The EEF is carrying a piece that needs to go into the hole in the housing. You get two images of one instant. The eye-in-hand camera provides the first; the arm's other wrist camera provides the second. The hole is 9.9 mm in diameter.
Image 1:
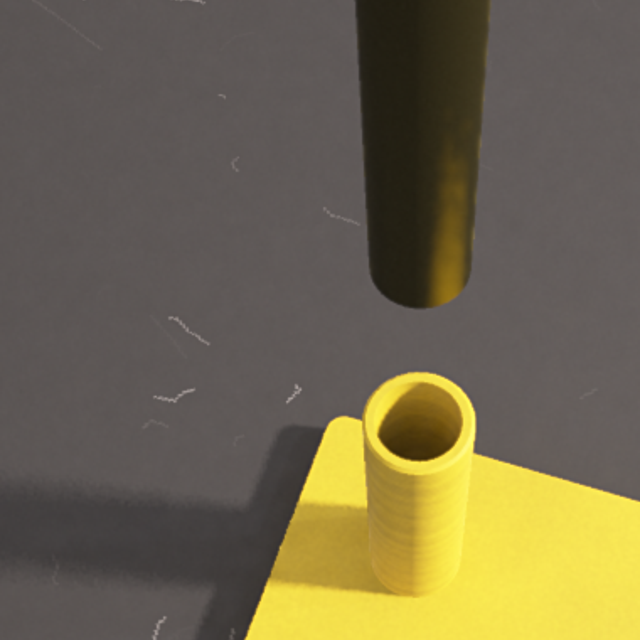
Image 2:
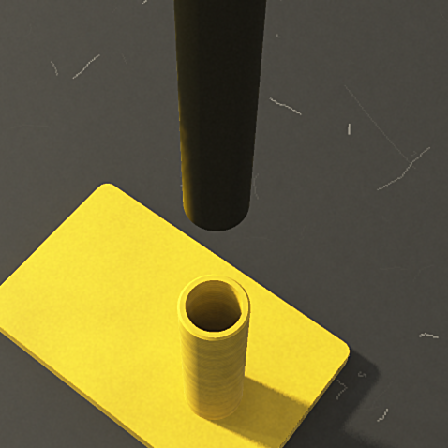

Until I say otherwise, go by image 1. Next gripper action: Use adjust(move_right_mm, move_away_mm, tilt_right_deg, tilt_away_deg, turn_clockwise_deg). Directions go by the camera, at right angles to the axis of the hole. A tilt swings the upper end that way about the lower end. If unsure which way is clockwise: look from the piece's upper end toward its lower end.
adjust(0.1, 0.2, 0, 0, 0)
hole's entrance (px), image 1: [418, 421]
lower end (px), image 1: [420, 264]
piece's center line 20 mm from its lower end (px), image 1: [421, 122]
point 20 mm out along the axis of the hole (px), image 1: [420, 332]
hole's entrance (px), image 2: [213, 305]
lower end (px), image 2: [216, 202]
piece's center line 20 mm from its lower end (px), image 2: [218, 111]
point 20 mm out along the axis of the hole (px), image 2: [214, 248]
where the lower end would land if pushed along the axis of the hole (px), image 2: [215, 305]
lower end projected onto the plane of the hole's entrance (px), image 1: [417, 422]
